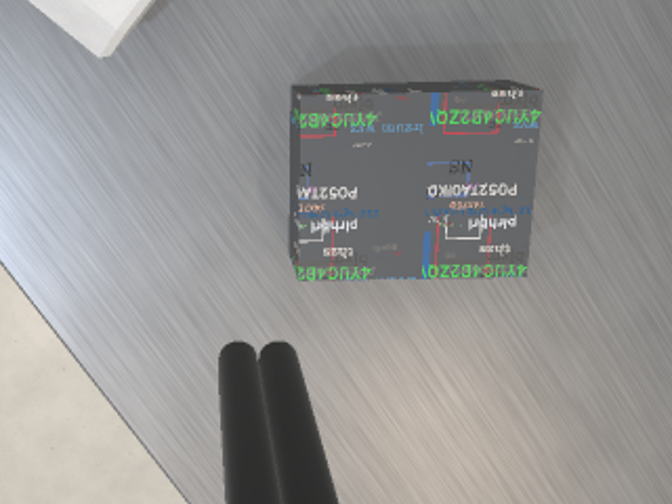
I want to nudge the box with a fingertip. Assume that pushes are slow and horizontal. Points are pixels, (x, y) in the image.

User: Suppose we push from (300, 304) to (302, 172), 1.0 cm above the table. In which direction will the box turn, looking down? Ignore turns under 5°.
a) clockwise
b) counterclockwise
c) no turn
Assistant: a
